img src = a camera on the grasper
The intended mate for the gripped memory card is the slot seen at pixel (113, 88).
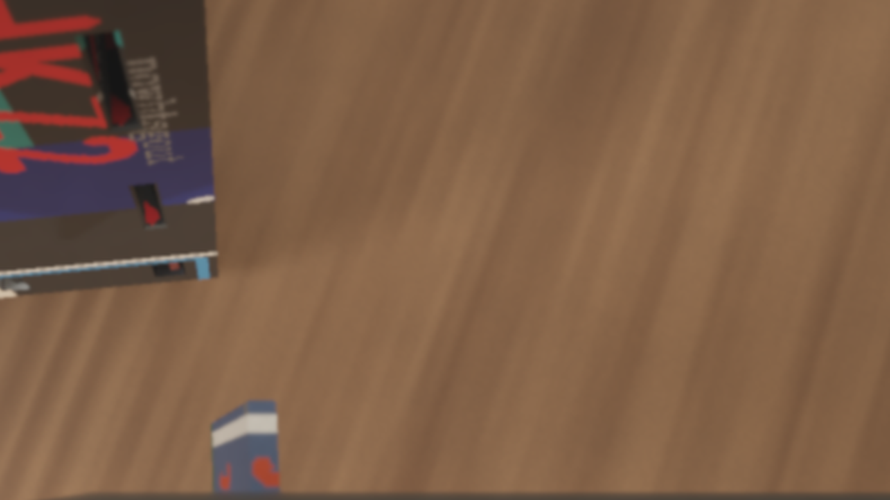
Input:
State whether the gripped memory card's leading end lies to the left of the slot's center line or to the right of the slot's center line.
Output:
right
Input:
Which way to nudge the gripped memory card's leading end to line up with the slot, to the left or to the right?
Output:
left
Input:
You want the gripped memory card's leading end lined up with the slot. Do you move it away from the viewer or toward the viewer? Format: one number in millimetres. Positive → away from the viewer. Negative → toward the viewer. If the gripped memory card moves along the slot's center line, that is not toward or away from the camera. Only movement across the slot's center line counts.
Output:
-7.8
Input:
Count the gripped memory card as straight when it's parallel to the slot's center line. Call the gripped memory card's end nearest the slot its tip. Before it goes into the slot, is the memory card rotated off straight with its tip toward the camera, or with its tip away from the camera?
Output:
It's rotated with its tip away from the camera.
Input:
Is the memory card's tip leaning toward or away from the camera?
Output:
It's leaning away from the camera.
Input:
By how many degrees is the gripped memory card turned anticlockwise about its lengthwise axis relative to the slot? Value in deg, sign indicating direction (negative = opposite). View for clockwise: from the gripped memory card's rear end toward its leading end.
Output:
-7
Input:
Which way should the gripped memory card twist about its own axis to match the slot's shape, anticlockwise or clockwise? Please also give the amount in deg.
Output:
7 degrees anticlockwise
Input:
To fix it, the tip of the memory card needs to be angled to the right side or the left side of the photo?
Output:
It needs to be angled to the left side.
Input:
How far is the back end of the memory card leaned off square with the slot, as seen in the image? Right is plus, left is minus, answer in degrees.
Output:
-4°
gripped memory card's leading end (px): (239, 412)
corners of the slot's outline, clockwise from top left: (80, 37), (113, 33), (138, 128), (113, 131)
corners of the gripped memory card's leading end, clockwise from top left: (210, 422), (247, 399), (275, 399), (232, 422)
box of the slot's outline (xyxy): [80, 33, 138, 131]
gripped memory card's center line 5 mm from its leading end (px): (241, 474)
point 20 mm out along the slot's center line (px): (133, 328)
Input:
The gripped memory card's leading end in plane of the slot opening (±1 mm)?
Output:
no
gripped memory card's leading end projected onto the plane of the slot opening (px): (207, 107)
